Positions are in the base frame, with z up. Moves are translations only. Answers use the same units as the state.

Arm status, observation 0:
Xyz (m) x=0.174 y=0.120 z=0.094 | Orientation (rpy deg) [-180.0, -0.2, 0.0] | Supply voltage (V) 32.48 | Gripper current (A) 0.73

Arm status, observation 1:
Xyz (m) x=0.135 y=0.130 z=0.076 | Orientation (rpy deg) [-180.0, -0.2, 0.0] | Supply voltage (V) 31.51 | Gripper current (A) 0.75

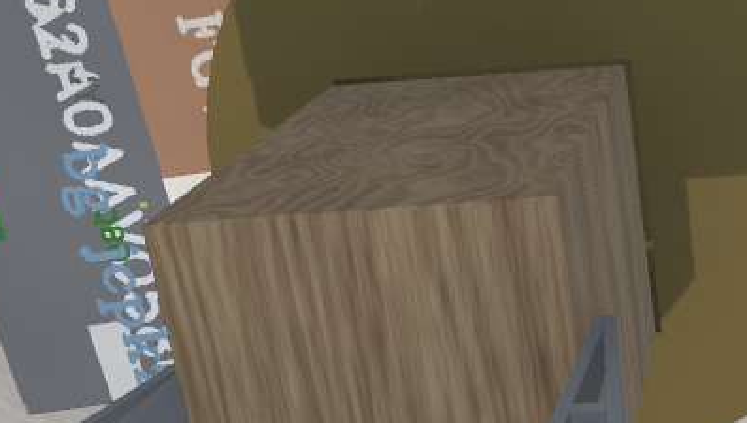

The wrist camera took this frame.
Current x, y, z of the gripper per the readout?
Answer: x=0.135 y=0.130 z=0.076

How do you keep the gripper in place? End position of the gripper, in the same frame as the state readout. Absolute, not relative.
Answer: x=0.135 y=0.130 z=0.076

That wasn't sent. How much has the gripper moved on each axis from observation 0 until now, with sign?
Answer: x=-0.039 y=0.010 z=-0.018

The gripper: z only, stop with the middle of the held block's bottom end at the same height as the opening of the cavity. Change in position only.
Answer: x=0.000 y=0.000 z=-0.003
